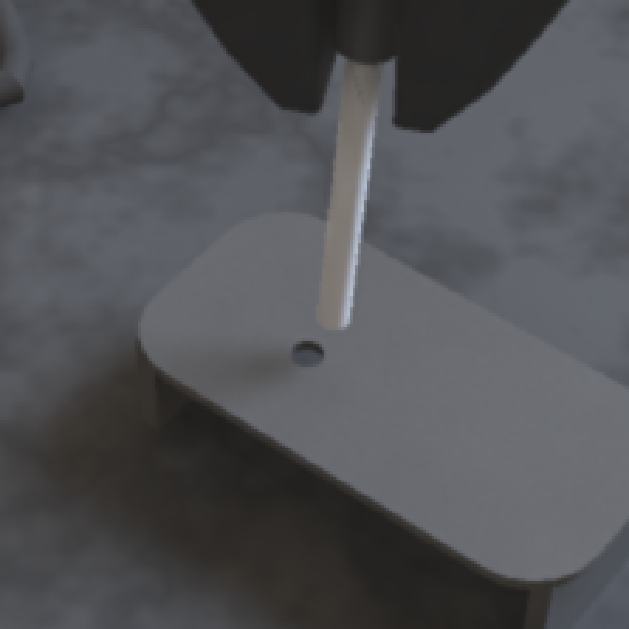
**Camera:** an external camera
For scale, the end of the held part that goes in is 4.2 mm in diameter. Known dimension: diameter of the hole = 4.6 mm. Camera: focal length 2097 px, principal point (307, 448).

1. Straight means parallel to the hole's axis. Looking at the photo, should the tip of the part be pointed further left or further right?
It should be pointed further right.
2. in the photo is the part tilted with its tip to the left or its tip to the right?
left
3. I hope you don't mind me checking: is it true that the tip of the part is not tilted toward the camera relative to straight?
No
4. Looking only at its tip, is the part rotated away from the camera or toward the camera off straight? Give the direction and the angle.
Toward the camera, 2°
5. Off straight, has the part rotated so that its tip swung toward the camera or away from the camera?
Toward the camera
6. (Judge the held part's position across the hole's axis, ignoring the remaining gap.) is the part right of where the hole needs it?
yes
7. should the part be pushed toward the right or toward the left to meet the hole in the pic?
toward the left
